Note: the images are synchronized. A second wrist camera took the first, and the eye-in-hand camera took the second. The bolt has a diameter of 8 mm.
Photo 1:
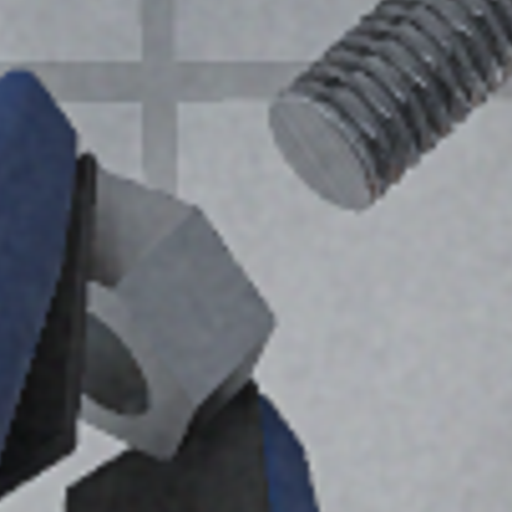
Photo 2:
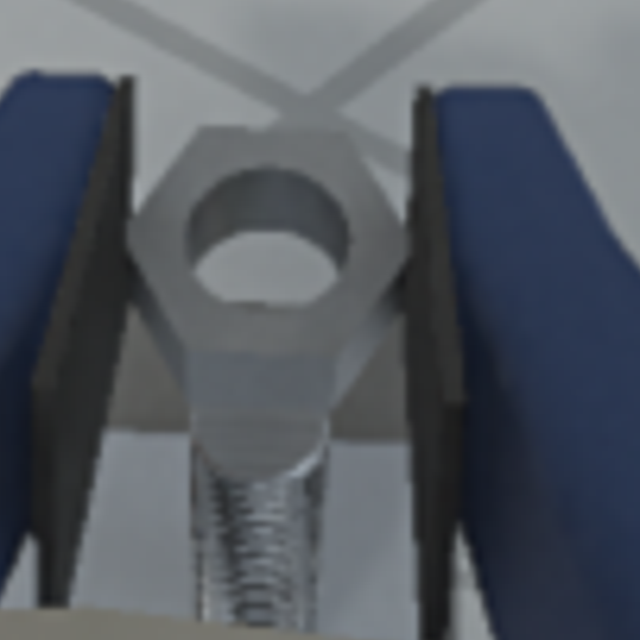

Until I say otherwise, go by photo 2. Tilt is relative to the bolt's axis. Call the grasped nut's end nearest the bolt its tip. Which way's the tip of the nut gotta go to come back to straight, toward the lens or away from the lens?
Toward

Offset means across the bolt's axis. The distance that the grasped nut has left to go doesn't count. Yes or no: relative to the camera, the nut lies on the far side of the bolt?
Yes

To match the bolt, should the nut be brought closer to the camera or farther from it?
Closer

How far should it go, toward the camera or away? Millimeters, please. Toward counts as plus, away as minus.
+1.7 mm
